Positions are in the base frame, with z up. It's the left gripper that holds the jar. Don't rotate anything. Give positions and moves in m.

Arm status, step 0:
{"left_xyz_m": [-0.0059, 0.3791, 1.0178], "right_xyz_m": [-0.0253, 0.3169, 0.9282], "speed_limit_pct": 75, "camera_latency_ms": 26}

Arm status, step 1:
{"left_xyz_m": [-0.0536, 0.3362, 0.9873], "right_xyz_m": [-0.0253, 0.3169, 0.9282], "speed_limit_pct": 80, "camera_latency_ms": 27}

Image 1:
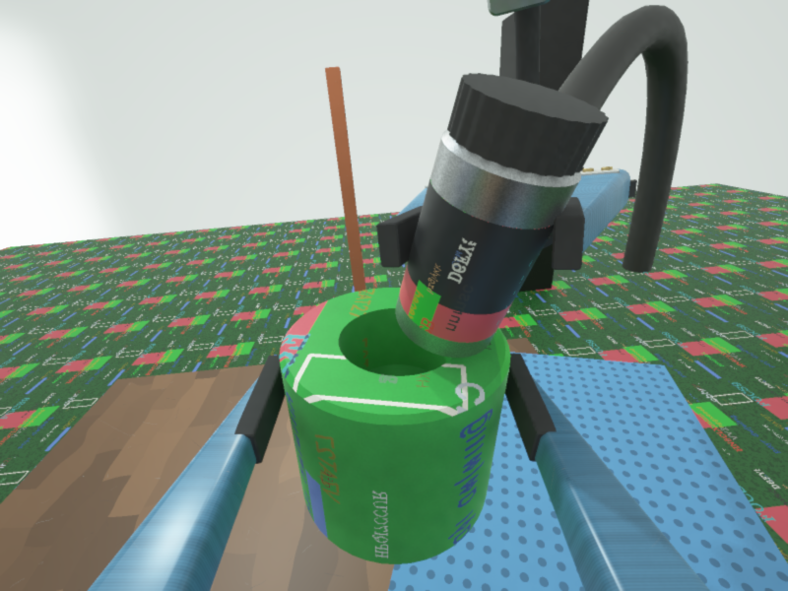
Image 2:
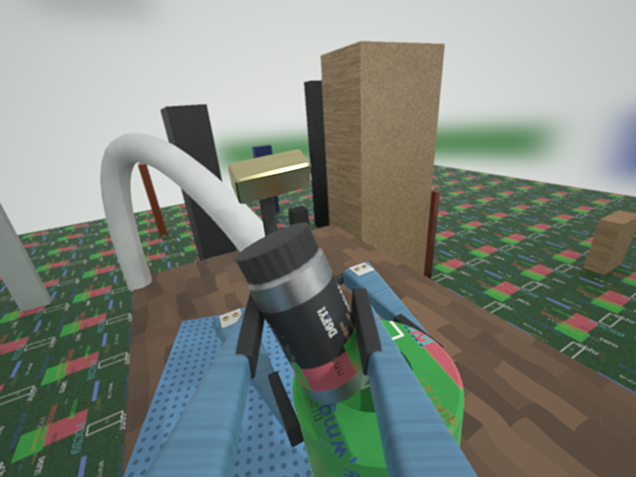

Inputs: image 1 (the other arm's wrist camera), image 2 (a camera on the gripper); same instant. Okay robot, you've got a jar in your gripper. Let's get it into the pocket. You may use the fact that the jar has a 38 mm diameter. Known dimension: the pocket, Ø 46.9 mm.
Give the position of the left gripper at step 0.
[-0.0059, 0.3791, 1.0178]
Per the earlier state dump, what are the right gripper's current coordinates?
[-0.0253, 0.3169, 0.9282]
